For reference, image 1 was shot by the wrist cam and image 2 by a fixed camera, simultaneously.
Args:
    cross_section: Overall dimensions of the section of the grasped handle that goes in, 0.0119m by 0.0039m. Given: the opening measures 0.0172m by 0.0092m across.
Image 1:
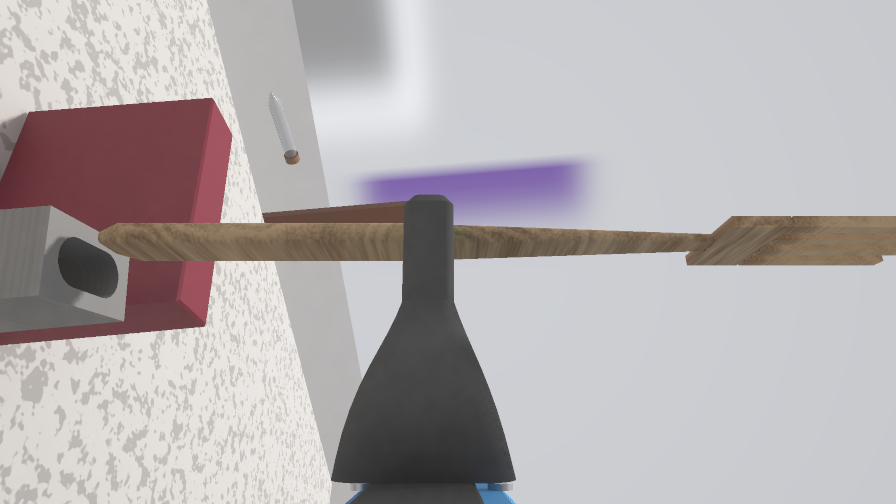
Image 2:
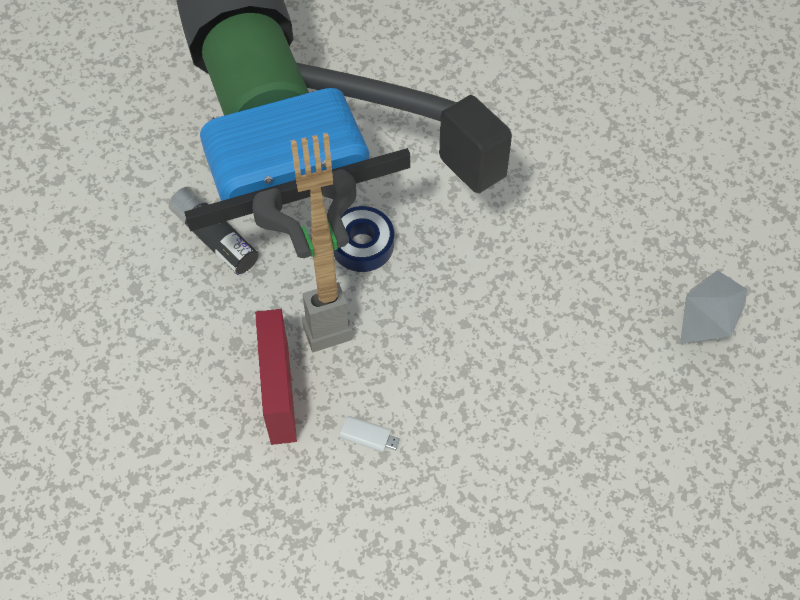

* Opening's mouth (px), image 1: (90, 268)
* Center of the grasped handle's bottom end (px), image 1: (109, 242)
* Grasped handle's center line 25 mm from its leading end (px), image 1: (244, 242)
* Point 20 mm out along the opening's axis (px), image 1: (199, 259)
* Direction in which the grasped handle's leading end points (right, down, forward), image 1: [-1.00, 0.00, 0.00]
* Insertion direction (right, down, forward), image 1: [-1.00, 0.09, -0.03]
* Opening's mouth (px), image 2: (324, 298)
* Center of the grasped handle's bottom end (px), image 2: (328, 300)
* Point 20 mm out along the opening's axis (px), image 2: (323, 282)
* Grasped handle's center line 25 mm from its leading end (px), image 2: (326, 277)
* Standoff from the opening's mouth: 3.9 mm
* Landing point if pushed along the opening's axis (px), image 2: (328, 303)
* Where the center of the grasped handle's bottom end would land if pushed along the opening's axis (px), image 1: (88, 244)

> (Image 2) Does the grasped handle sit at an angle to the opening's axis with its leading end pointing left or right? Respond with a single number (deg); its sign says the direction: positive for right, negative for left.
0.9

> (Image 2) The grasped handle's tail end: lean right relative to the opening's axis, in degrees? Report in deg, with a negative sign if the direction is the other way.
-0.9

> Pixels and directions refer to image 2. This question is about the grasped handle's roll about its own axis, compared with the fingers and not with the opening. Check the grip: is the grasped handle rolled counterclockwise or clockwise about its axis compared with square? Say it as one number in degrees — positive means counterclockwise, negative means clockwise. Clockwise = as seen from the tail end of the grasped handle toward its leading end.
-4.3

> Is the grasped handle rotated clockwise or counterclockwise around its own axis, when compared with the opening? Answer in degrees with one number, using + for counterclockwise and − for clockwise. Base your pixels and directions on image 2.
-4.3

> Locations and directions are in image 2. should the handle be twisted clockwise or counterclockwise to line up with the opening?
counterclockwise

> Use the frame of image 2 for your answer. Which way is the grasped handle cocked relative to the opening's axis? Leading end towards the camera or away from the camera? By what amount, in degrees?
5.3° towards

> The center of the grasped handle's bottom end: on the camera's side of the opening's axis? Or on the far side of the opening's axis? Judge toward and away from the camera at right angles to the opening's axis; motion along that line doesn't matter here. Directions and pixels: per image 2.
Camera's side
